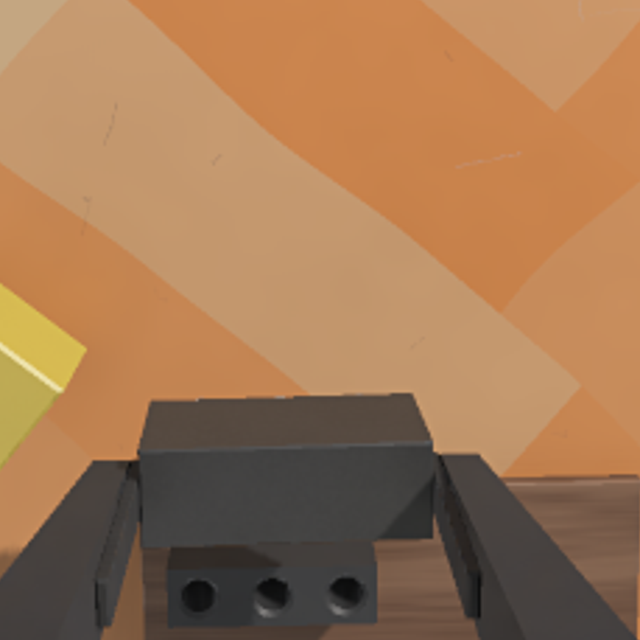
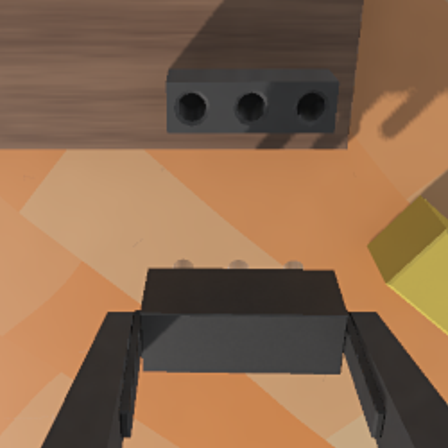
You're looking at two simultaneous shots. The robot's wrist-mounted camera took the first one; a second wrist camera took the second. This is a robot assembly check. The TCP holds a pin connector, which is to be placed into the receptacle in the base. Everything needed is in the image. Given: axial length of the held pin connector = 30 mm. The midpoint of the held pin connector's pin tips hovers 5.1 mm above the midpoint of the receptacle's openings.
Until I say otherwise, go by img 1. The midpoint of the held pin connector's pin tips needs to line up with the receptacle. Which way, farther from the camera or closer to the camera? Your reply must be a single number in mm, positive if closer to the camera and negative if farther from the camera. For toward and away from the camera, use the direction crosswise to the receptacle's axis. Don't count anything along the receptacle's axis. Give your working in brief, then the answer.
Img 1: leading end at [280, 410], receptacle at [272, 596]
Img 2: leading end at [238, 269], receptacle at [251, 108]
Let g be the gap along the axis, d the offset away from img 1's camera, and s the offset to the right in img 1
s ≈ 1.3 mm
In img 1 it looks -26.4 mm out along the axis: 0.51 g + 0.86 d - 0.01 s = -26.4
In img 2 it looks 31.8 mm out along the axis: 0.25 g - 0.92 d - 0.31 s = 31.8
Solving: g = 5.0 mm, d = -33.6 mm
Answer: -33.6
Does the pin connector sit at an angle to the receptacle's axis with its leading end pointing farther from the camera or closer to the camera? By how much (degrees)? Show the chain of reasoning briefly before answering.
Leading end at [280, 410]
20 mm back along its center line: [284, 464]
If it were straight, that would be at [280, 466]
The difference has a component of 2.0 px closer to the camera
At about 7.06 px/mm, that's 2.0 / 7.06 = 0.3 mm
Its tail end leans asin(0.3 / 20) = 1° that way, so its leading end points farther from the camera
Answer: farther, 1°
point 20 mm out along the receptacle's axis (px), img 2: [259, 136]
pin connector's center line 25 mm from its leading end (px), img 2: [241, 331]
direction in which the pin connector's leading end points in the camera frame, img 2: [0.02, -0.51, 0.86]
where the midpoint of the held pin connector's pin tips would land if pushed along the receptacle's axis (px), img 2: [237, 258]
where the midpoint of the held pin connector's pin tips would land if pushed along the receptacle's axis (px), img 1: [280, 398]
